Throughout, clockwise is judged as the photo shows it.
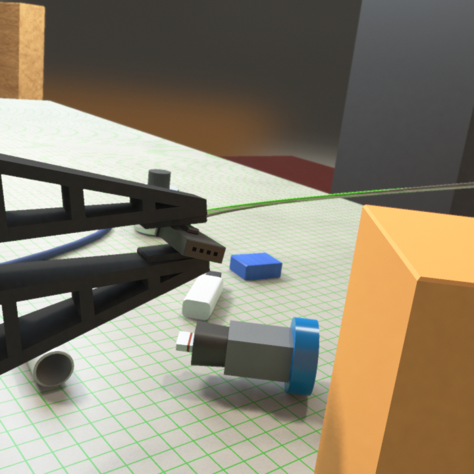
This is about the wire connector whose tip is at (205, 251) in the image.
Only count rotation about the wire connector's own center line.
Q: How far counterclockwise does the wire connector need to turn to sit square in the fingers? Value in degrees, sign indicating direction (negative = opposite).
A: 19
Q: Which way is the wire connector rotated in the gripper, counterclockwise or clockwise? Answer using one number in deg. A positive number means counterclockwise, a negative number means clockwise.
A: -19
